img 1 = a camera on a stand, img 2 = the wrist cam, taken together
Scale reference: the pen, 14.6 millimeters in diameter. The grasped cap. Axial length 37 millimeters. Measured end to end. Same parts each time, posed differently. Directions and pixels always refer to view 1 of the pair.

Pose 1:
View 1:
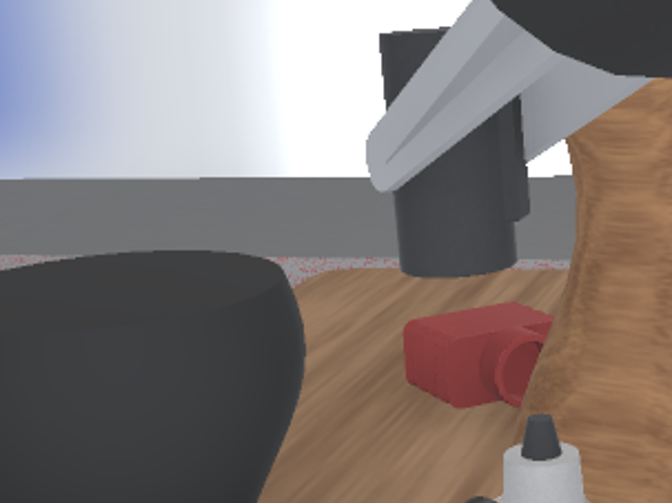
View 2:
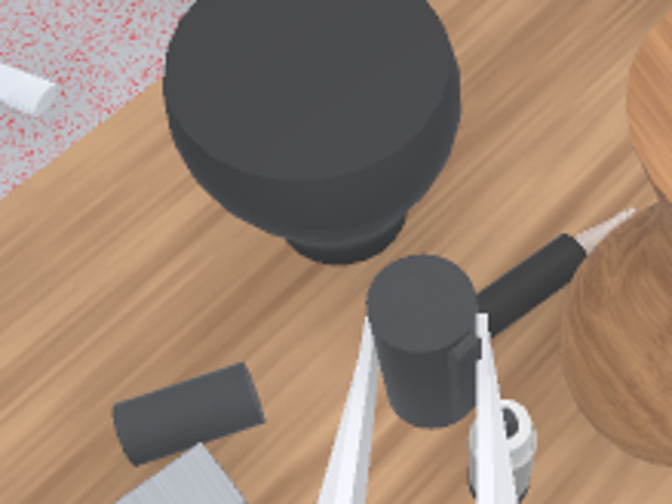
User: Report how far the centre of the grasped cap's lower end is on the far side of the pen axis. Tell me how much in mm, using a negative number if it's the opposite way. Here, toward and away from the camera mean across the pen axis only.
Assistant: -11

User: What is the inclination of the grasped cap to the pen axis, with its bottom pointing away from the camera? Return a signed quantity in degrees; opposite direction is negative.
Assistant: -1

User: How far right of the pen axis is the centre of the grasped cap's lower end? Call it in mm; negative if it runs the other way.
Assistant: -12
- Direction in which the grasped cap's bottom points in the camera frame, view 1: [0.07, 0.96, 0.25]

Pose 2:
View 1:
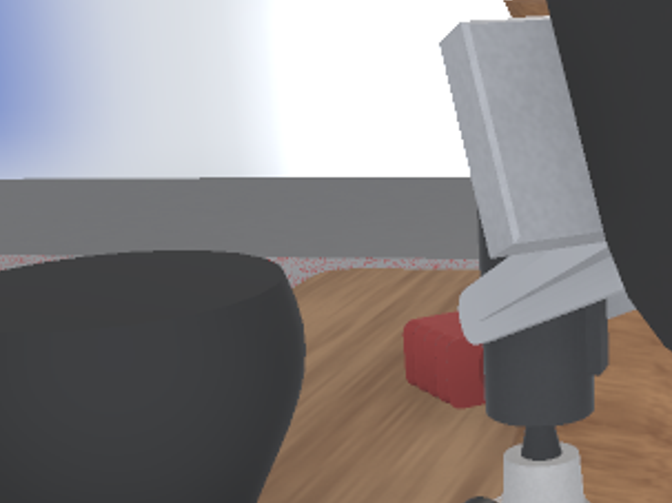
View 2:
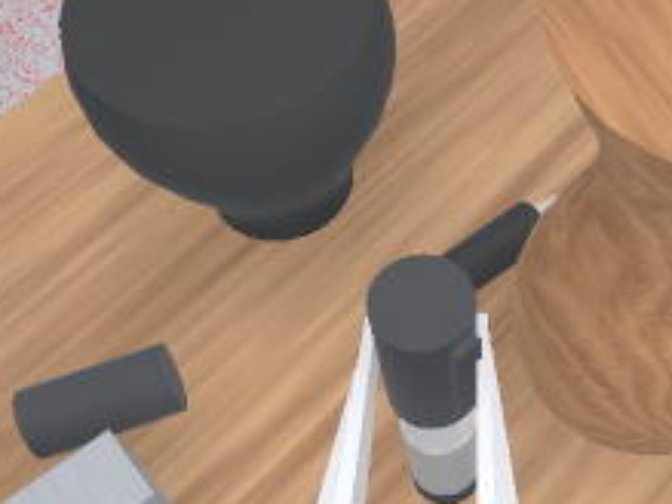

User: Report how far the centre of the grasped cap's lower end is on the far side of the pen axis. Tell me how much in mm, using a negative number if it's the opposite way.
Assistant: 0

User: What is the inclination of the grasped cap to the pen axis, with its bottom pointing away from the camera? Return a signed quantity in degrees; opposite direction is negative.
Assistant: 0

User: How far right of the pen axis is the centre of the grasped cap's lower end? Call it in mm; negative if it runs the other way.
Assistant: 0
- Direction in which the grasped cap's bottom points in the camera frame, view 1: [0.04, 0.96, 0.27]

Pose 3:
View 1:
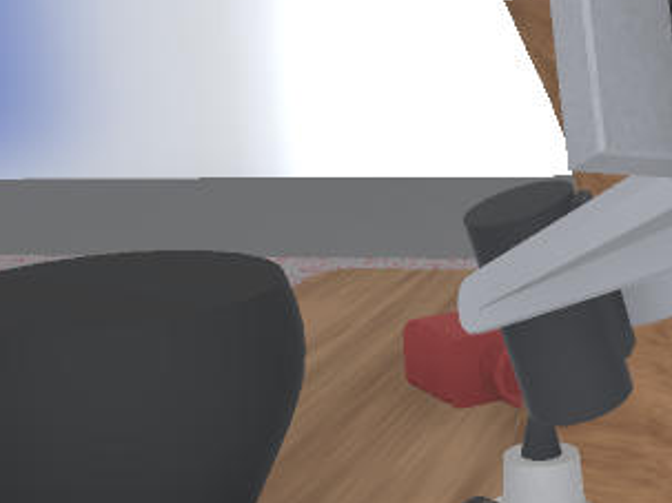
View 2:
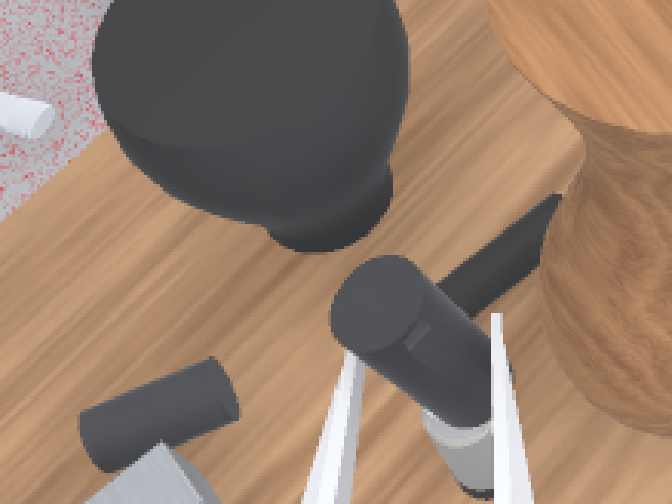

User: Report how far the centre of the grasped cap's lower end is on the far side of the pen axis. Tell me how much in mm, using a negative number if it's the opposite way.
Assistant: 1

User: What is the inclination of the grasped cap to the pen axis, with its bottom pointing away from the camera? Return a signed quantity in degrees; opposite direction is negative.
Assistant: 7

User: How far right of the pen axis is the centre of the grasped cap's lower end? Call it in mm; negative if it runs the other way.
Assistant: 7
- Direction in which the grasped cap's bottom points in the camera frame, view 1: [0.30, 0.88, 0.36]
